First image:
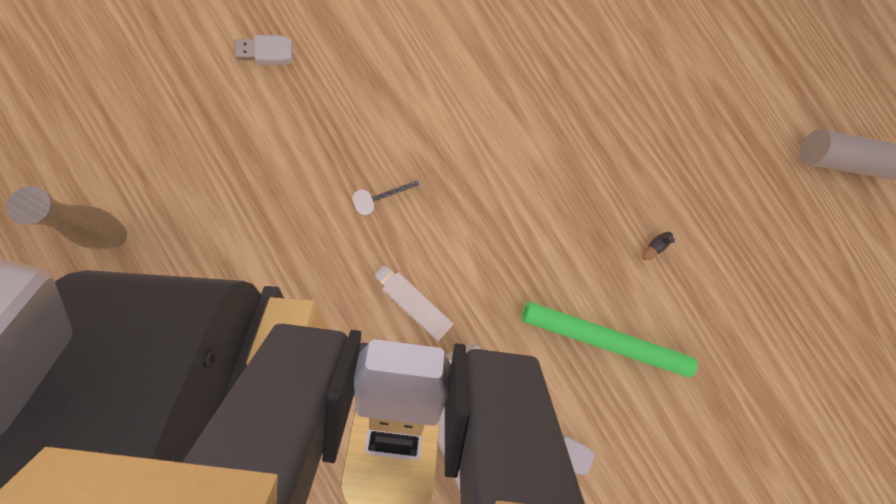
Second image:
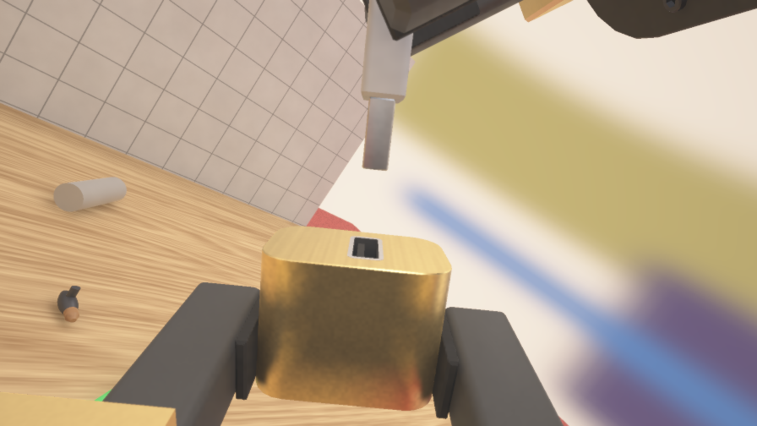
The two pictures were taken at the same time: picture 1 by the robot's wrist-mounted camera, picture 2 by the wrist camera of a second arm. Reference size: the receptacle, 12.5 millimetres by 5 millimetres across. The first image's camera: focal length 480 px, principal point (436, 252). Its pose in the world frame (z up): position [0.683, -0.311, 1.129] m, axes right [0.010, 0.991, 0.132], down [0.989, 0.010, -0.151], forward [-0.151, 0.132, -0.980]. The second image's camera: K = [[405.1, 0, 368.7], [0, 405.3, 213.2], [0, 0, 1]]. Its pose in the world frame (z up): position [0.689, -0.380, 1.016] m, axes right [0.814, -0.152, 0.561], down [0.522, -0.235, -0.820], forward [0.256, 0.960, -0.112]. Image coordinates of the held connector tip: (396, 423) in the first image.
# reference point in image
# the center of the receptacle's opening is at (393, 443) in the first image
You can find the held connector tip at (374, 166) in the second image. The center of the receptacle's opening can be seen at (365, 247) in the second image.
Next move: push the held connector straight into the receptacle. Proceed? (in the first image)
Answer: Yes. It's lined up and straight, so guide it straight in.
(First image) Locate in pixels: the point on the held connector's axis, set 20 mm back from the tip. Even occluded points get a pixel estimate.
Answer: (401, 389)
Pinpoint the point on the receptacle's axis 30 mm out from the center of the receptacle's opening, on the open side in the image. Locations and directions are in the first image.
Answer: (399, 400)
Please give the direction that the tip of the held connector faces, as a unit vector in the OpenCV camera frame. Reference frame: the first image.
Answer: [-0.11, 0.61, 0.79]
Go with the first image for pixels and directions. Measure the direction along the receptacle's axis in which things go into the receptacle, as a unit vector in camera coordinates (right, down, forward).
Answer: [-0.11, 0.61, 0.79]
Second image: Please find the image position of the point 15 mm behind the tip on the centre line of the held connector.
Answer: (383, 82)
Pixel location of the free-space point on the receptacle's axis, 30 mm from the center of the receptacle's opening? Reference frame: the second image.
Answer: (382, 87)
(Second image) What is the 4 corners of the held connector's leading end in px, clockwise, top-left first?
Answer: (363, 161), (385, 164), (387, 171), (361, 168)
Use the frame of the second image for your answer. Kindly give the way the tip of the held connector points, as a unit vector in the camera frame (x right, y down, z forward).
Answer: [-0.10, 0.97, 0.22]
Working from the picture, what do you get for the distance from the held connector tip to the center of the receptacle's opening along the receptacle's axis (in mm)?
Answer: 15.9
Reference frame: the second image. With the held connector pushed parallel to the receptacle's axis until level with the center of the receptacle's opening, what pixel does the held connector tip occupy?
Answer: (365, 247)
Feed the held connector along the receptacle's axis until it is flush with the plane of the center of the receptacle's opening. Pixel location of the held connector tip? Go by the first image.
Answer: (393, 443)
